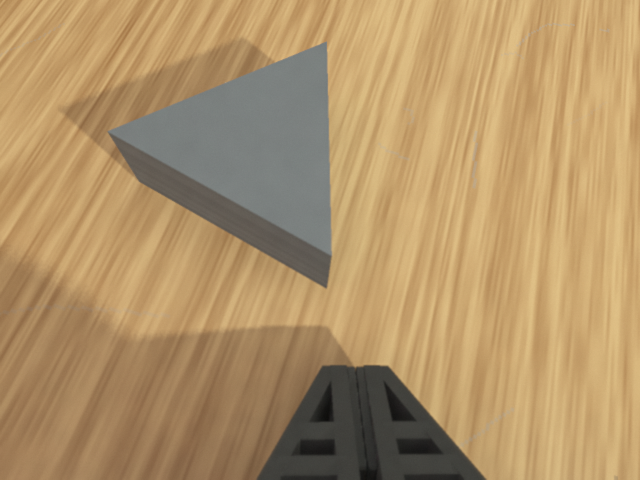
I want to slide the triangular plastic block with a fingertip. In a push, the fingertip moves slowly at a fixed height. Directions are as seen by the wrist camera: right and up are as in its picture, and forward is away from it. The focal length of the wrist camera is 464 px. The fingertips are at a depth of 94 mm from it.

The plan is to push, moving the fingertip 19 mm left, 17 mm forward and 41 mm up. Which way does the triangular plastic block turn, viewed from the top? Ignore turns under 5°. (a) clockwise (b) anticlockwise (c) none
b
